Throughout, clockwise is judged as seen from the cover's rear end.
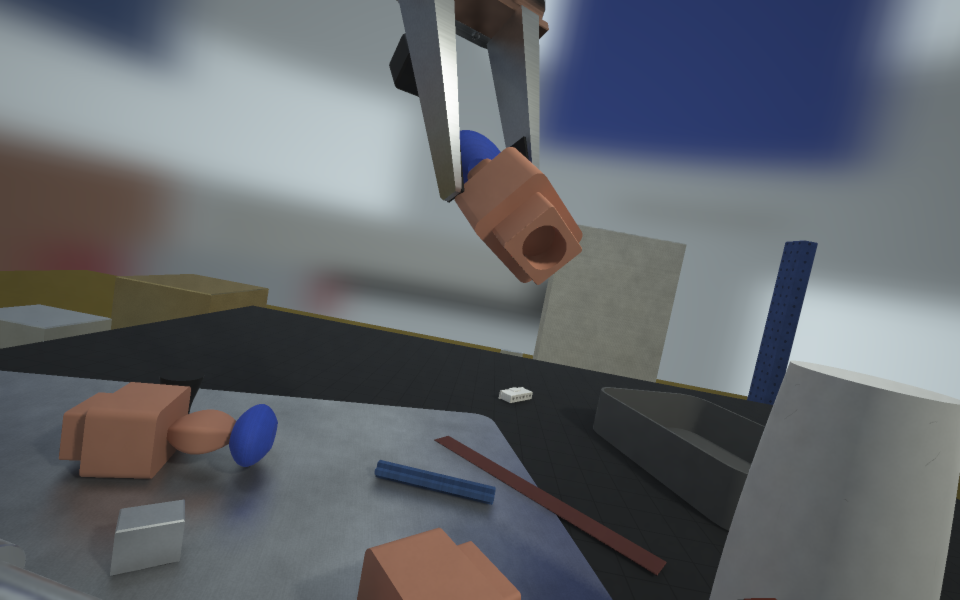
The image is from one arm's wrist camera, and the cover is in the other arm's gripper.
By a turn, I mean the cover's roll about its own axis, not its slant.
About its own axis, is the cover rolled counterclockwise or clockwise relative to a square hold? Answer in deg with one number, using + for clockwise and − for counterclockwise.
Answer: -28.9
